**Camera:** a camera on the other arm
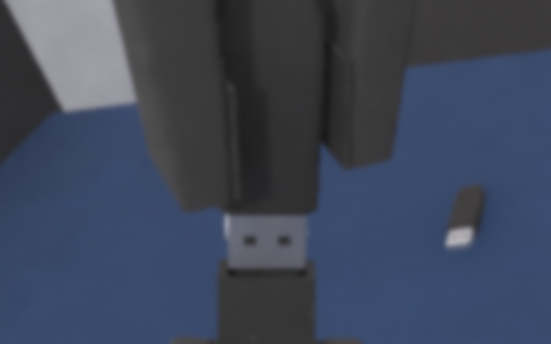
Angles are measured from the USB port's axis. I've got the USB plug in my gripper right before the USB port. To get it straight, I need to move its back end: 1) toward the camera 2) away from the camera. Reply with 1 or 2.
2
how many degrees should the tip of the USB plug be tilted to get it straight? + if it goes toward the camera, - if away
+16°
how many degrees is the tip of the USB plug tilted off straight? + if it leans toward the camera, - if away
-16°
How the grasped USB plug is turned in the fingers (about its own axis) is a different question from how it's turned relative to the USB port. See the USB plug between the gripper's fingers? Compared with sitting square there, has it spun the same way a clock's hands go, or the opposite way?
It has spun the same way as a clock's hands, by 23°.
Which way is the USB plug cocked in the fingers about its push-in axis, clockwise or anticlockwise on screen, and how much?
clockwise, 23°
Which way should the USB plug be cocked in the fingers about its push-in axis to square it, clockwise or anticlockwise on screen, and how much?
anticlockwise, 23°
